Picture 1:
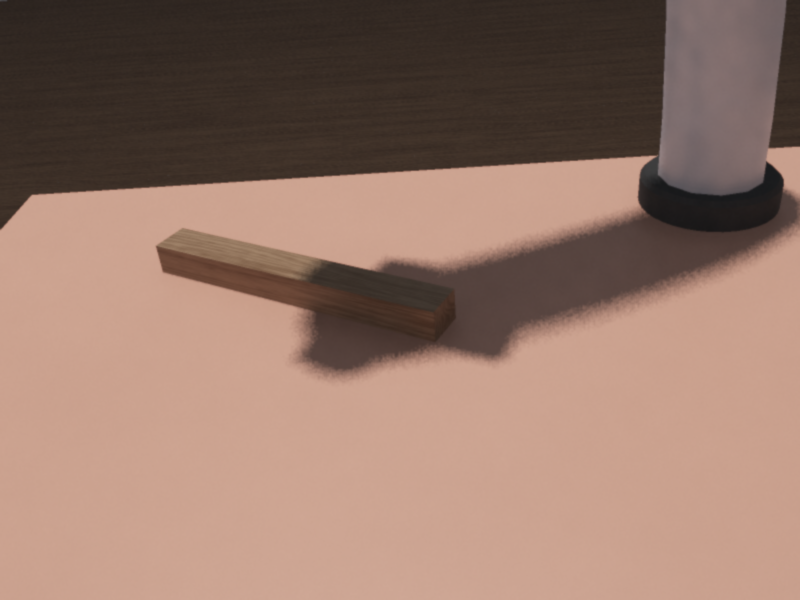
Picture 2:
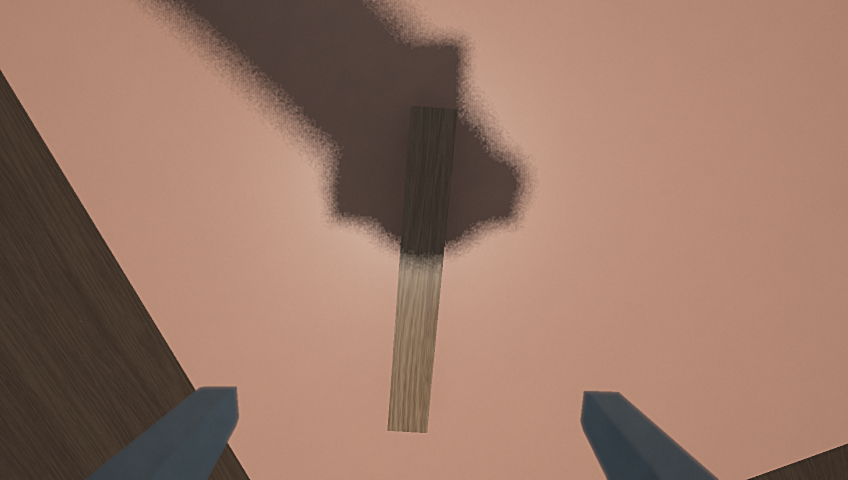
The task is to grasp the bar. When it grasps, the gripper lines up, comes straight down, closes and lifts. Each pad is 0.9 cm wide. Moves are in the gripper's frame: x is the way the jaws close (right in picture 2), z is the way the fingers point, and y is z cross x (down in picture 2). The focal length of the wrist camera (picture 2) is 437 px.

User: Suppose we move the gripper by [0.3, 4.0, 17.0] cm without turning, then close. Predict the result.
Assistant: It's held firmly, and lifts cleanly.

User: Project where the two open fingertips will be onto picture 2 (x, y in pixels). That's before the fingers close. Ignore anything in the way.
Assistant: [359, 297] and [475, 299]

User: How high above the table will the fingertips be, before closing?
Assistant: 1.2 cm
